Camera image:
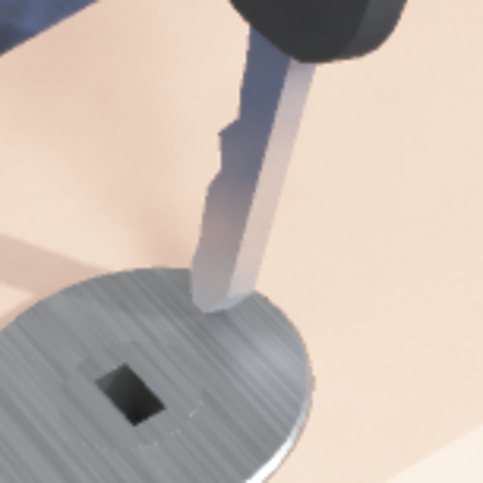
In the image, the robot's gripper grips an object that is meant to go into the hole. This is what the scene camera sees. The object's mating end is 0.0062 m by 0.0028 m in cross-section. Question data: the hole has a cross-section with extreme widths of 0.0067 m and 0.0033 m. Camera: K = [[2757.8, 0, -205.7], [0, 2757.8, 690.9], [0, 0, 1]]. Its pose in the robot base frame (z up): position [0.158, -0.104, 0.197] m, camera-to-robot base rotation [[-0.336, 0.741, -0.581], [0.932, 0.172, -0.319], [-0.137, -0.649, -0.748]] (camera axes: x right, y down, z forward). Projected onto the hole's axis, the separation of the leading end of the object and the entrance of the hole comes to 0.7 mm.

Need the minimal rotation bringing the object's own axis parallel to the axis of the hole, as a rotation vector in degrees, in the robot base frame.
[17, 19, 0]

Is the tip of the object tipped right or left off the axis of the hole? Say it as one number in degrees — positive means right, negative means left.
-22.9

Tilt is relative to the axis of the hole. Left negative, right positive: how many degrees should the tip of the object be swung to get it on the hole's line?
22.9°

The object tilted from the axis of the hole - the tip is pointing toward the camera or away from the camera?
toward

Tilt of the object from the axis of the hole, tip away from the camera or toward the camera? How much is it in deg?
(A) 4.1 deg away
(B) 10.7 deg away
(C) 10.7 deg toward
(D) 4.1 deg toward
C

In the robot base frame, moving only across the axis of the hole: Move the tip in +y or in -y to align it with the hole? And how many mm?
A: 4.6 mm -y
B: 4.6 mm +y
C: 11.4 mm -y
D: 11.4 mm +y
A

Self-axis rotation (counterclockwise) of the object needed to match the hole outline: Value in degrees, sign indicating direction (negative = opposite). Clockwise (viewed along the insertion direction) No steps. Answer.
-1.8

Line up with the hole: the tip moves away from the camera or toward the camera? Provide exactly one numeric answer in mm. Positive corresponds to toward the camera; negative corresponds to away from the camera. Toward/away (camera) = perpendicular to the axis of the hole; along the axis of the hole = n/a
+7.2

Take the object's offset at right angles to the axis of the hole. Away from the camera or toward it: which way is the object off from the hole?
away

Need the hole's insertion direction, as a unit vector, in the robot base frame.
[-0.10, 0.10, -0.99]

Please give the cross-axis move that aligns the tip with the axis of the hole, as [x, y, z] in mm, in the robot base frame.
[9.9, -4.6, -1.5]

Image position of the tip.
(211, 304)

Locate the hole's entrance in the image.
(130, 394)

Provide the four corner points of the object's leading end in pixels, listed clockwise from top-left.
(192, 301), (218, 296), (230, 308), (204, 313)

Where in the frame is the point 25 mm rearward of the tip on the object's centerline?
(281, 39)

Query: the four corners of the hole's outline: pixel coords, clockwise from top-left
(93, 381), (125, 362), (167, 408), (134, 427)

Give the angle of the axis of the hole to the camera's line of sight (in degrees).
43.3 deg

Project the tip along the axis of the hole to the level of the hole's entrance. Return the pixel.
(212, 310)

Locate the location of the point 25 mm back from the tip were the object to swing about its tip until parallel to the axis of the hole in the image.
(165, 83)

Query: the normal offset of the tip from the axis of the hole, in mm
11.0 mm
